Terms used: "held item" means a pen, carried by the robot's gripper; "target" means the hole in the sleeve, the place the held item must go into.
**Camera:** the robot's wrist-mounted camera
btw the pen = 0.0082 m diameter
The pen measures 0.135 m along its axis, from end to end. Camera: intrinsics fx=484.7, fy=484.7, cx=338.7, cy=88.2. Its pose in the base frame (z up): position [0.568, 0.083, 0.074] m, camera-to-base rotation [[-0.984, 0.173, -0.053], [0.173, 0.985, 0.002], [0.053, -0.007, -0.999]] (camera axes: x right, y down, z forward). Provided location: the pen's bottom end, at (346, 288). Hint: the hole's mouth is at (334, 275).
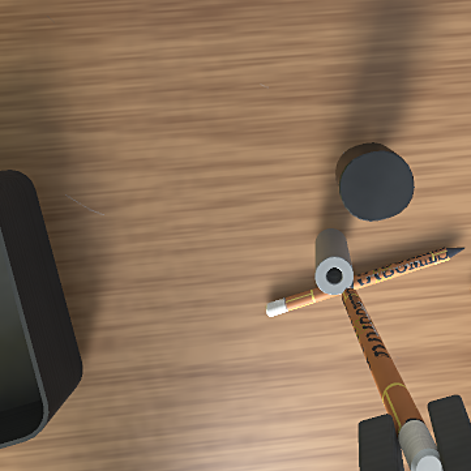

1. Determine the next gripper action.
Swing the pen's back end 5° left and 4° farther from the camera, pivoting on its leading end. Move the pen 5 mm left. Then slide it straight in.
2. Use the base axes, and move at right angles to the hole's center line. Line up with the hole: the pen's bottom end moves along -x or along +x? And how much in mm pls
+x, 5 mm
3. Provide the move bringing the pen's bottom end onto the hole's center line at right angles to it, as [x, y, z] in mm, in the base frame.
[5.1, -0.5, 0.0]
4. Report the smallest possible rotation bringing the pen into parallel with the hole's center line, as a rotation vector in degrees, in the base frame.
[-4, 5, 0]
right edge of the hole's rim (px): (342, 274)
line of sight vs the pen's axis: 19°
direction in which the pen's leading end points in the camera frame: [-0.13, 0.09, 0.99]
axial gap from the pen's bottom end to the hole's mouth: 18 mm
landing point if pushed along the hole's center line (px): (343, 275)
